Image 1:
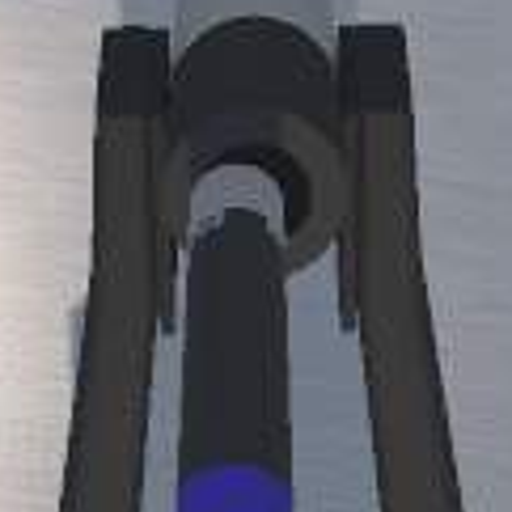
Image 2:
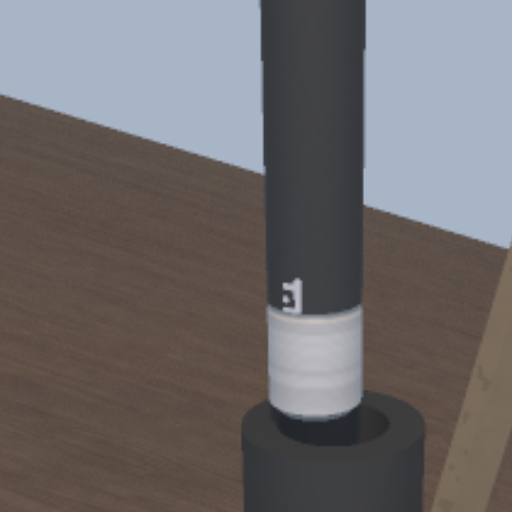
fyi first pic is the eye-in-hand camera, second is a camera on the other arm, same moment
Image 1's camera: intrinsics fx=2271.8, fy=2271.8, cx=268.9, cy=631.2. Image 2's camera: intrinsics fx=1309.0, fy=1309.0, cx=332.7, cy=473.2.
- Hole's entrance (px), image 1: [254, 196]
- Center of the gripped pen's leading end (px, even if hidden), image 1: [236, 203]
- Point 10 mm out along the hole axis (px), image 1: [255, 237]
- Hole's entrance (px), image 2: [333, 422]
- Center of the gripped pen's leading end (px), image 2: [315, 406]
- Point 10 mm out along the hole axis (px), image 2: [333, 332]
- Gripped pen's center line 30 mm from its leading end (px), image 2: [313, 112]
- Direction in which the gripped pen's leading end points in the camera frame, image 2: [0.00, 0.90, 0.44]
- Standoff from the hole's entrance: 0.0019 m
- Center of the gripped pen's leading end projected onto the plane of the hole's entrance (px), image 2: [315, 422]
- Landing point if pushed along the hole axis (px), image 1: [237, 196]

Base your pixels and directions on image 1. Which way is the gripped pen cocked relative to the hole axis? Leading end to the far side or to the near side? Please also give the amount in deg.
0°

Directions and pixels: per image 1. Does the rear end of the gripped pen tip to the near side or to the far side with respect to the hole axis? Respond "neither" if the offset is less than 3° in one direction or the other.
neither

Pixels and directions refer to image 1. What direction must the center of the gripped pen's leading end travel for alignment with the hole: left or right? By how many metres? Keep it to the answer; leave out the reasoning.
Right, 0.0018 m

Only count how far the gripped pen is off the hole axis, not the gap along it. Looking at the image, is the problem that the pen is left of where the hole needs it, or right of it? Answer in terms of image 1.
It's left of it.
